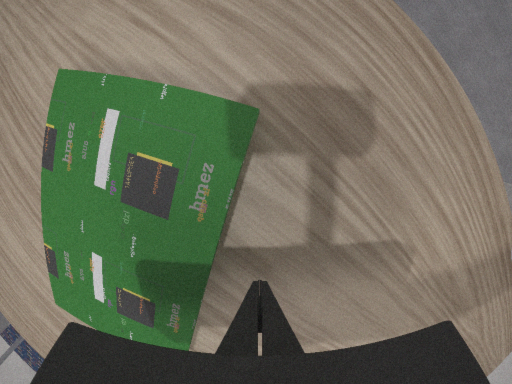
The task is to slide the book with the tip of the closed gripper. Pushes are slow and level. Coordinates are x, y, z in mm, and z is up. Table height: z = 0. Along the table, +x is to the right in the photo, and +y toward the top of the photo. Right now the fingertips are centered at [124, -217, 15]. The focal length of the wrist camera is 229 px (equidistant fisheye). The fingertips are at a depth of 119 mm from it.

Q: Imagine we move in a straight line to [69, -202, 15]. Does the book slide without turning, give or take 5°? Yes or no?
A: Yes
